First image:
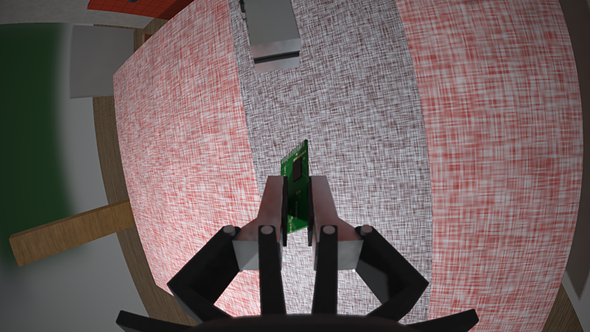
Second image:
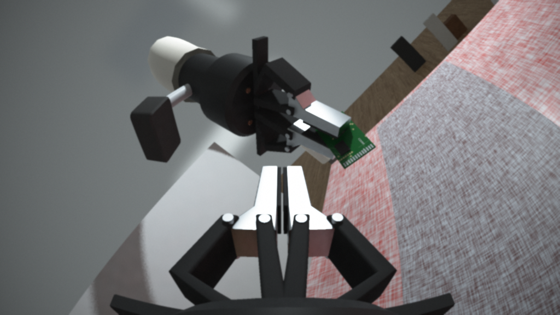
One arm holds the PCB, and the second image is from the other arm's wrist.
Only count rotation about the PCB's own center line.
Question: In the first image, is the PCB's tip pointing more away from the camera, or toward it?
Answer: away

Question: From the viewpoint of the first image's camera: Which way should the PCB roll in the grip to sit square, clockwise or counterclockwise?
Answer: counterclockwise

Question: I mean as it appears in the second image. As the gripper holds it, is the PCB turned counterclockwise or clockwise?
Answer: counterclockwise

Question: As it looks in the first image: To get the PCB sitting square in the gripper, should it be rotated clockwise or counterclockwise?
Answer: counterclockwise

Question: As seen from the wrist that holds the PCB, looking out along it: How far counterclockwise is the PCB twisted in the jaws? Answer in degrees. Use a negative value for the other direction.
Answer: -32
